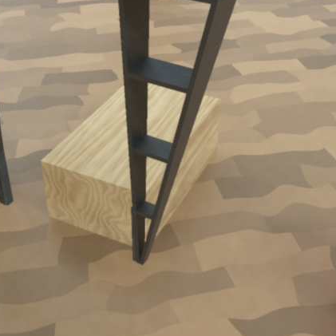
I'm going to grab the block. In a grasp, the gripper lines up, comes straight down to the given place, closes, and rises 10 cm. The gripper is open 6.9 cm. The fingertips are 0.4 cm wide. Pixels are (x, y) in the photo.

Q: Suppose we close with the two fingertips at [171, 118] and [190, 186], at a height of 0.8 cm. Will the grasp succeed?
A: No
